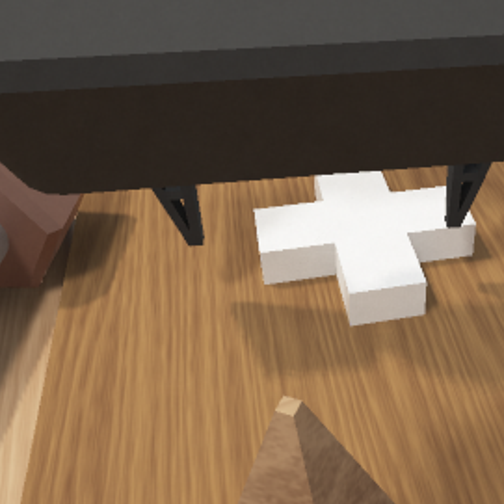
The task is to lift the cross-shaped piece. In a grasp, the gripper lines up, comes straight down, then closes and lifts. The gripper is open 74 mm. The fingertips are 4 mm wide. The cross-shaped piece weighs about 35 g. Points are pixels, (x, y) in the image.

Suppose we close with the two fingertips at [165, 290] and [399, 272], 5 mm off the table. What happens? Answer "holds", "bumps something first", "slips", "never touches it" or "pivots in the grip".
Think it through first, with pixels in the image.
Way in: a finger hits the cross-shaped piece at [411, 249].
Answer: bumps something first
